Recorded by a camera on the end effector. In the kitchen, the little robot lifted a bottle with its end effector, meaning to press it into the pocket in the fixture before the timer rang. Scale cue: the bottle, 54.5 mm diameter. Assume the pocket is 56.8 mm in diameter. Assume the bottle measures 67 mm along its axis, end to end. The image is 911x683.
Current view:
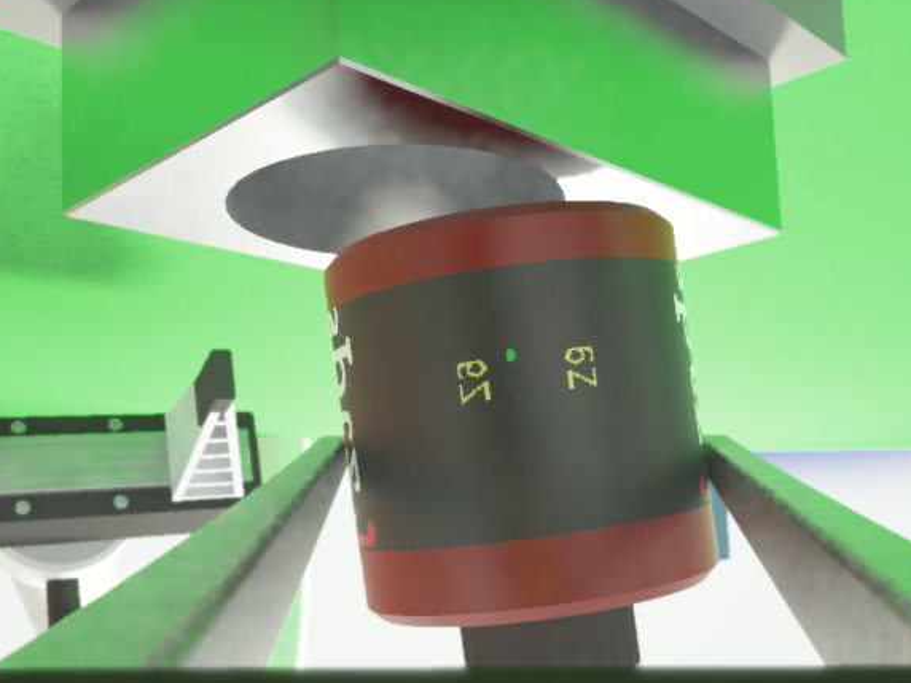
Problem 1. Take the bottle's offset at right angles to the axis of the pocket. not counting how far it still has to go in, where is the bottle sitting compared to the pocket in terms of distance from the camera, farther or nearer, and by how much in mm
nearer, 13.7 mm
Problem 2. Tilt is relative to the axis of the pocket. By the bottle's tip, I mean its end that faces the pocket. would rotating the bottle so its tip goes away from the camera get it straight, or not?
yes
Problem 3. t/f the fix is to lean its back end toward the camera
true
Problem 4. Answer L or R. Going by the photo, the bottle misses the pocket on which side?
R
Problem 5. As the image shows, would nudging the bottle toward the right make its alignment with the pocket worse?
Yes
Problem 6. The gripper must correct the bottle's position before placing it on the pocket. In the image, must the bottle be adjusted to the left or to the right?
To the left
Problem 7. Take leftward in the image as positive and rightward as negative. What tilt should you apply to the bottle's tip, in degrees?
-5°
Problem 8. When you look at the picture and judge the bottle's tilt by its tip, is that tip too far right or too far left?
The tip is too far left.
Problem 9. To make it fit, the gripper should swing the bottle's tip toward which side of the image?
Right
